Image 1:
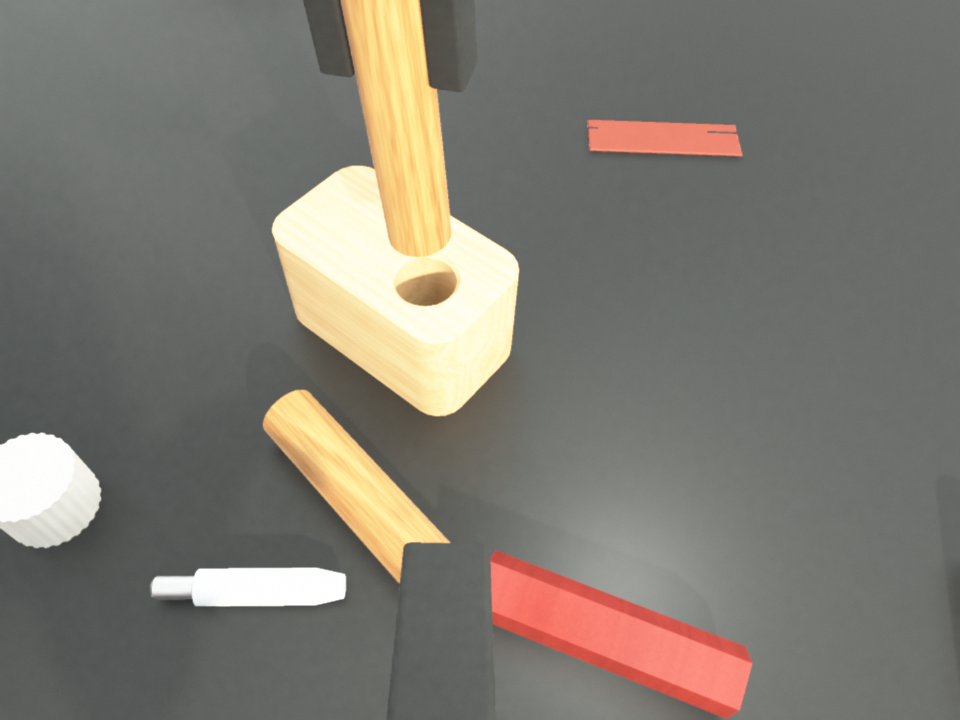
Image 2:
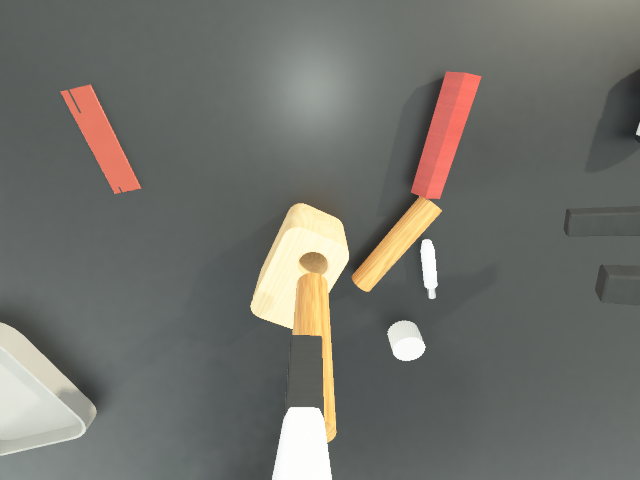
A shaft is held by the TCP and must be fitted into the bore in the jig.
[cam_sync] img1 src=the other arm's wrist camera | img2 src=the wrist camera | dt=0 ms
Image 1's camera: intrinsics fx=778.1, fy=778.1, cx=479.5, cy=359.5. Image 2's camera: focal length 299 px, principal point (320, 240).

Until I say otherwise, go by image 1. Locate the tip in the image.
(419, 233)
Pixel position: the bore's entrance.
(425, 279)
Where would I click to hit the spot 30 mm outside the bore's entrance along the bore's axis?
(421, 195)
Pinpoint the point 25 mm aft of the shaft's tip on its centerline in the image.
(407, 153)
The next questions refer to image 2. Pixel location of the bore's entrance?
(312, 266)
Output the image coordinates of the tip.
(312, 285)
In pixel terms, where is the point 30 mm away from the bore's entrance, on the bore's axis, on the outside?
(312, 300)
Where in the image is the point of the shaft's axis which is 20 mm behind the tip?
(311, 314)
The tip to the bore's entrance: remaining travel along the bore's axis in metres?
0.0167 m
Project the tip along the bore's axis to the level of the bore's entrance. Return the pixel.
(312, 267)
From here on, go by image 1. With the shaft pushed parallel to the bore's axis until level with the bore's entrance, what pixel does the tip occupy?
(422, 277)
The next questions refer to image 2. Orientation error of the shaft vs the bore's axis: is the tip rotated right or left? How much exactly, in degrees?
0°
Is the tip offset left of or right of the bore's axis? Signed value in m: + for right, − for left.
-0.0003
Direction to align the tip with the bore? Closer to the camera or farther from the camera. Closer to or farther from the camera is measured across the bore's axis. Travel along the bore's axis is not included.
closer
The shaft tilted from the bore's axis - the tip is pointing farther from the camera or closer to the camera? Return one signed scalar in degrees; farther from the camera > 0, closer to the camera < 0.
-4
